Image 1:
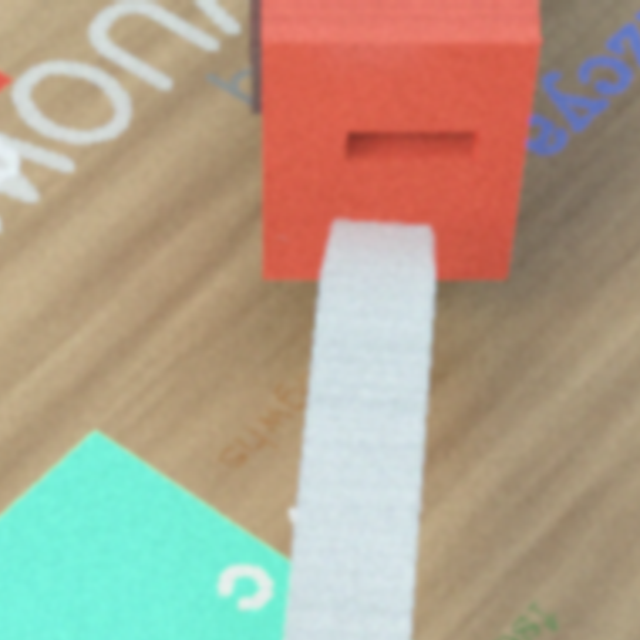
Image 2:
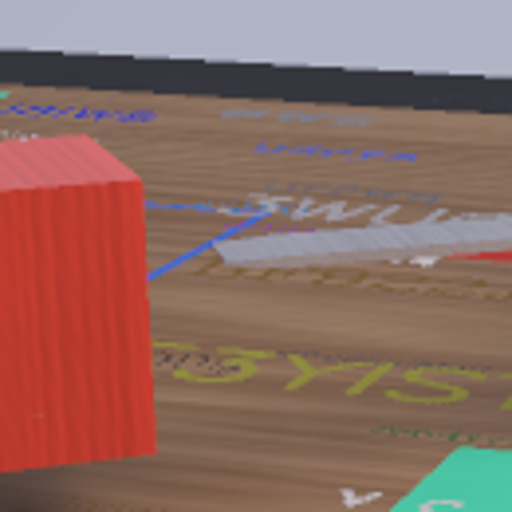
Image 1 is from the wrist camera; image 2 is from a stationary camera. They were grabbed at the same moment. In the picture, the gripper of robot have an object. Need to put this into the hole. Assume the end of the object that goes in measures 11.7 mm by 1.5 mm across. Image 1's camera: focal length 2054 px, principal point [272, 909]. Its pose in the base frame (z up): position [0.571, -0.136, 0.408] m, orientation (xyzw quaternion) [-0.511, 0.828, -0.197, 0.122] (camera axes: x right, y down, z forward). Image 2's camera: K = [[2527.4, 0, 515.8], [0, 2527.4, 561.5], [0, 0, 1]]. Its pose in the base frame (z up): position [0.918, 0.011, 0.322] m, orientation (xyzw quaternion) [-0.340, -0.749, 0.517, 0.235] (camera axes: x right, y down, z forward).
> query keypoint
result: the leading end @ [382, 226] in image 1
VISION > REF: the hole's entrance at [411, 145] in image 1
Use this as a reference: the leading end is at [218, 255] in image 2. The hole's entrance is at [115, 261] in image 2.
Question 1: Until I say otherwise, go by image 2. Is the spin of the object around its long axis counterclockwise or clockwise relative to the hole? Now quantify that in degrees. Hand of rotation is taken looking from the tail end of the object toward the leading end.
0°

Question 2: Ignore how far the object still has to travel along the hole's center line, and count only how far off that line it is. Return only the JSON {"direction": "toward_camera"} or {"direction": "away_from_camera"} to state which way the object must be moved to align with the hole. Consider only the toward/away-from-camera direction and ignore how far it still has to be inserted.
{"direction": "away_from_camera"}

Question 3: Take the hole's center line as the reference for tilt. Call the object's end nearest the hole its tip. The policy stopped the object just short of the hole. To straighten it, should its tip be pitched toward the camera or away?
Its tip should be pitched toward the camera.
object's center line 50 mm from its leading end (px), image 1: [349, 613]
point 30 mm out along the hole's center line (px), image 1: [420, 358]
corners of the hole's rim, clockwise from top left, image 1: [346, 130], [479, 130], [475, 160], [345, 160]
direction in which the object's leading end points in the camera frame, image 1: [0.09, -0.89, 0.46]
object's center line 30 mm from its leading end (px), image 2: [451, 237]
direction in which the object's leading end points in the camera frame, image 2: [-0.96, 0.11, -0.27]
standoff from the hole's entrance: 12 mm
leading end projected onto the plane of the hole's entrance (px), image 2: [122, 264]
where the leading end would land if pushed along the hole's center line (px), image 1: [379, 142]

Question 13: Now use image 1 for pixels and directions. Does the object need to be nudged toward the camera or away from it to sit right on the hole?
Away from it

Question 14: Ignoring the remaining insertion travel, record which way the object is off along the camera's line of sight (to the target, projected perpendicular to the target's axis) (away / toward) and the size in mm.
Toward, 1 mm
